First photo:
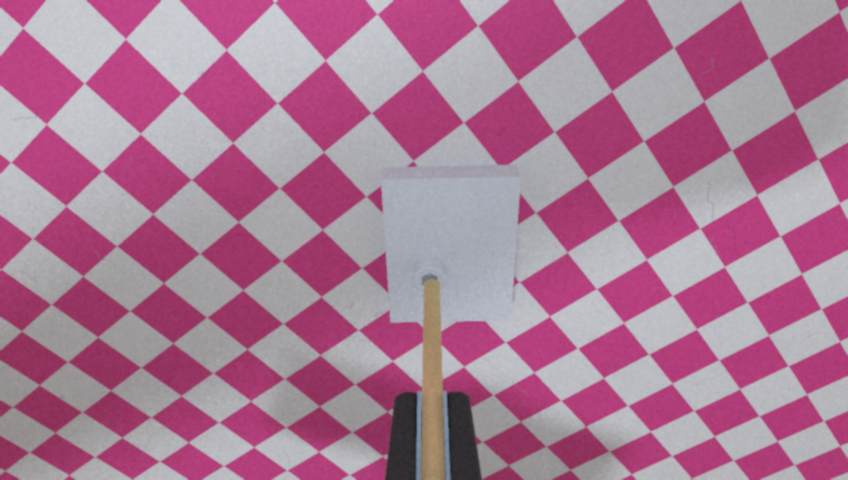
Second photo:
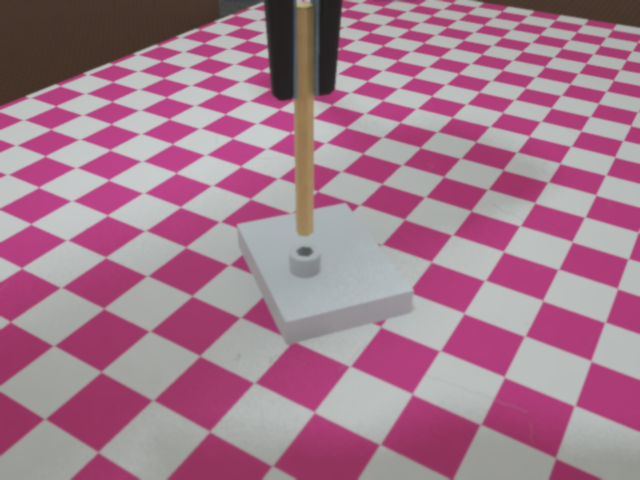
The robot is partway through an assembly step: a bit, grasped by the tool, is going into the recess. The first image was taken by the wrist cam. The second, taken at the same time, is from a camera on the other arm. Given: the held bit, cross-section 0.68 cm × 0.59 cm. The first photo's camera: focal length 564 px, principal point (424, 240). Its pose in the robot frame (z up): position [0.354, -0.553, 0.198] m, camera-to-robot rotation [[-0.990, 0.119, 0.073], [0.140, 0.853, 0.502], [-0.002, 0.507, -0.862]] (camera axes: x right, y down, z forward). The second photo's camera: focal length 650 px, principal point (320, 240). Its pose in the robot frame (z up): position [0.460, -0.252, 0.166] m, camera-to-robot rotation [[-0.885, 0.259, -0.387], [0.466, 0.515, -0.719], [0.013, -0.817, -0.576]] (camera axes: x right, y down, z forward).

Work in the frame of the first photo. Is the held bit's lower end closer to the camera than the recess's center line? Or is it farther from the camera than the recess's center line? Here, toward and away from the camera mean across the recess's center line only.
closer
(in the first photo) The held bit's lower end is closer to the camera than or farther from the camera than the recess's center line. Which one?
closer
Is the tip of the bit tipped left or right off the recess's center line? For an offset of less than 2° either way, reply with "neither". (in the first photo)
neither
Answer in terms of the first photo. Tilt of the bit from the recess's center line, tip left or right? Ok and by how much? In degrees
right, 0.4°
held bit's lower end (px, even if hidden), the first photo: (431, 285)
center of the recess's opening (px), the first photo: (429, 280)
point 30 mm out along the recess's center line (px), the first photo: (430, 331)
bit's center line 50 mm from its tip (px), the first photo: (432, 383)
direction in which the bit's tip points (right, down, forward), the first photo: [0.01, -0.51, 0.86]
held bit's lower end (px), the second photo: (304, 232)
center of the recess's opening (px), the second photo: (304, 251)
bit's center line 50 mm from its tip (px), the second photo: (303, 109)
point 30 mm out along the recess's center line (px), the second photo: (304, 183)
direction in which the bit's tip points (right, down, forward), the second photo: [-0.01, 0.81, 0.58]
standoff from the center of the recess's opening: 6.9 mm
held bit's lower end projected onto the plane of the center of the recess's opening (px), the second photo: (304, 247)
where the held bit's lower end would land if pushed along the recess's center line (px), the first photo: (431, 274)
